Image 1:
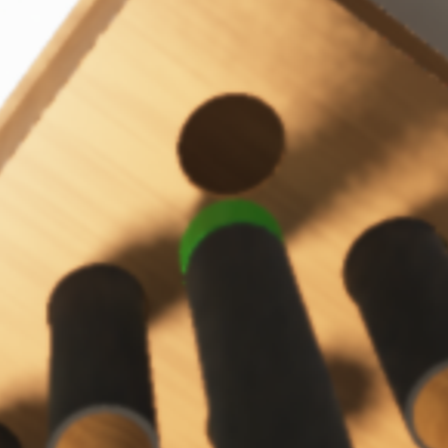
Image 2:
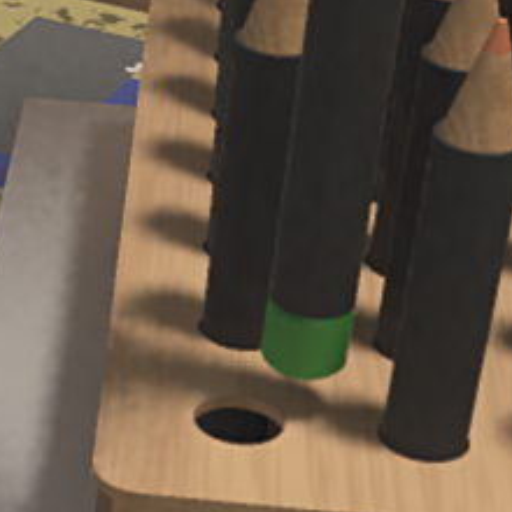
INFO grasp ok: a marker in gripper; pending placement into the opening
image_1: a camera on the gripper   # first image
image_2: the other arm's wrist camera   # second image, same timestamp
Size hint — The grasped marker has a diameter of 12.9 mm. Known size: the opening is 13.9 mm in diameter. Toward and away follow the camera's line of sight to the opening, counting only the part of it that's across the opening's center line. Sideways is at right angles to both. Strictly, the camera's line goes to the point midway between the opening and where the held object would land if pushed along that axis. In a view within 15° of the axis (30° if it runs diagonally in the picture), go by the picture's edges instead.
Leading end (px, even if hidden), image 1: x=230, y=246
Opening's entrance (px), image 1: x=231, y=146
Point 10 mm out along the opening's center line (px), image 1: x=237, y=167
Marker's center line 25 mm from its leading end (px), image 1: x=247, y=312
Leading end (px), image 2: x=303, y=361
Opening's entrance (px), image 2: x=239, y=420
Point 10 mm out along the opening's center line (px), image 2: x=246, y=362
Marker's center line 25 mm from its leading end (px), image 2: x=325, y=211
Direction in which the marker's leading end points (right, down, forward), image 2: [-0.05, 0.82, 0.58]
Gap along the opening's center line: 7.4 mm
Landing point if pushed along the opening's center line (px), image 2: x=296, y=403
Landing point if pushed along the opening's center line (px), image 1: x=226, y=229

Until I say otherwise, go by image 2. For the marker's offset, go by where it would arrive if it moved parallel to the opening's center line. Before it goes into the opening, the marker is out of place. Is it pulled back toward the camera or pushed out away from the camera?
Pushed out

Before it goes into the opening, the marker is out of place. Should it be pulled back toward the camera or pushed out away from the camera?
Pulled back

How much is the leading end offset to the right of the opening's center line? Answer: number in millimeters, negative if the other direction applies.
+8.3

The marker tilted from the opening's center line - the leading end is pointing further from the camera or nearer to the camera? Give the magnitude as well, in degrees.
0 deg

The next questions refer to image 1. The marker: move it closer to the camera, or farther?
Closer
